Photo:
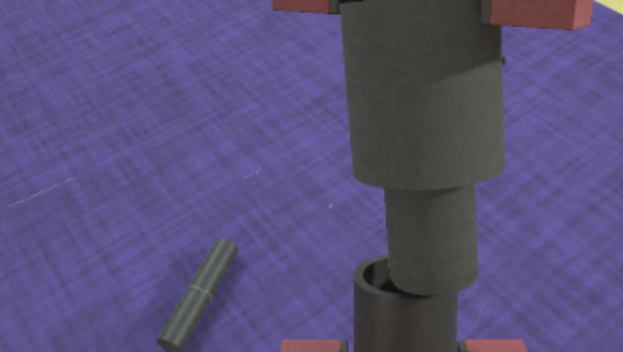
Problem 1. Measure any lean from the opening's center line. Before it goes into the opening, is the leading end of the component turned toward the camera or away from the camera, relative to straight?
toward

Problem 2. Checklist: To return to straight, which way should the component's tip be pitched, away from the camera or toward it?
The tip should be pitched 2° away from the camera.

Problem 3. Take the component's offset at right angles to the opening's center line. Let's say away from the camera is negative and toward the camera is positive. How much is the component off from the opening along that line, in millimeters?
+5 mm

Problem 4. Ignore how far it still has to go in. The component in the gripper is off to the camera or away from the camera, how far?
To the camera, 5 mm.

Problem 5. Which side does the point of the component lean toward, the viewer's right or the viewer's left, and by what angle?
The viewer's right, 4°

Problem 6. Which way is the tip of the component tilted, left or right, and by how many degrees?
Right, 4 degrees

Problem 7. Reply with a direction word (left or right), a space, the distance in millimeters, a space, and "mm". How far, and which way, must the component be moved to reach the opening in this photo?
left 6 mm

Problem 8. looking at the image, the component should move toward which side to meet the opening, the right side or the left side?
the left side

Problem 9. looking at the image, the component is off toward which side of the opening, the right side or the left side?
the right side
